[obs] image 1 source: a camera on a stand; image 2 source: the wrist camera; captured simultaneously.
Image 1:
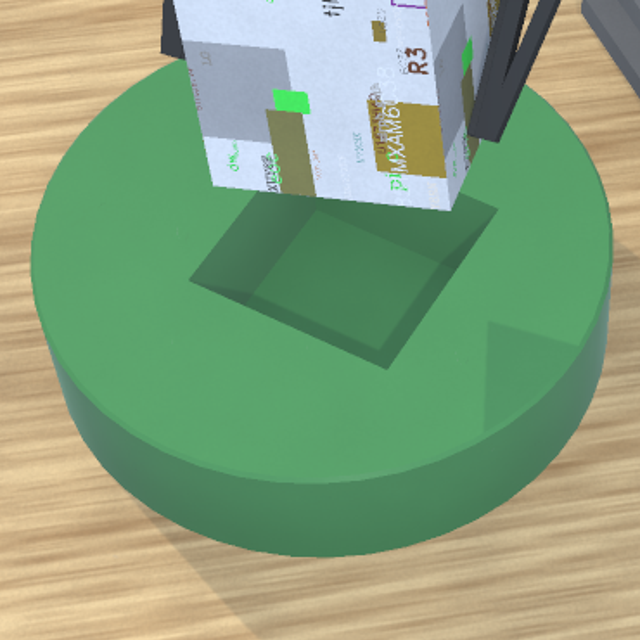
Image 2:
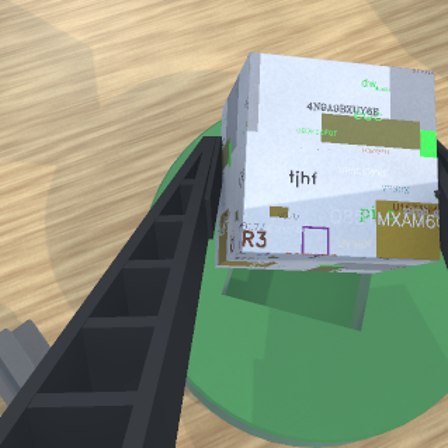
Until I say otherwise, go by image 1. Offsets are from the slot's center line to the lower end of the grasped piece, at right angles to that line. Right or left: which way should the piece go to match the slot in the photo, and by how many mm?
Left, 6.7 mm
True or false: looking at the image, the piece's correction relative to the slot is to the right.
False
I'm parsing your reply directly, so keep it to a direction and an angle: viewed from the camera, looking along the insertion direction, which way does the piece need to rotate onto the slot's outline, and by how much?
clockwise 14°
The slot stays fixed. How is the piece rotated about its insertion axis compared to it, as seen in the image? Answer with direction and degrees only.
counterclockwise 14 degrees
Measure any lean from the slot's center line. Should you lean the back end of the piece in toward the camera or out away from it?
toward
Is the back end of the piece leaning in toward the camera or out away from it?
away
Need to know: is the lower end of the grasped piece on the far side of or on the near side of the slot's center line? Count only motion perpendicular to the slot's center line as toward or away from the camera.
Near side
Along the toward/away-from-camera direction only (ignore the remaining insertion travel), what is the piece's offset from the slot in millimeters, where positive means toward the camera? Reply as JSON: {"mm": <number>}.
{"mm": 5.9}
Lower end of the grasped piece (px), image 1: (367, 125)
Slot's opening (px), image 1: (345, 244)
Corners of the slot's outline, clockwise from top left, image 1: (306, 127), (498, 208), (387, 370), (187, 280)
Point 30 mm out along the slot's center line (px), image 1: (336, 152)
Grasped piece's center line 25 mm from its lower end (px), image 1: (351, 16)
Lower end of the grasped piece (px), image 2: (296, 190)
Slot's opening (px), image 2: (307, 245)
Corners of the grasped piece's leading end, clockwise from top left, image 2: (222, 108), (370, 121), (372, 273), (214, 267)
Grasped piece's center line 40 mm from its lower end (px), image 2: (334, 162)
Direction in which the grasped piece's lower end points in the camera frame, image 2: [-0.23, 0.26, 0.94]
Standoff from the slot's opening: 44.0 mm
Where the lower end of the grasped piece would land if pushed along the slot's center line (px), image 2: (283, 236)
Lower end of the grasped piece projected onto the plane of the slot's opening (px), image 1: (378, 263)
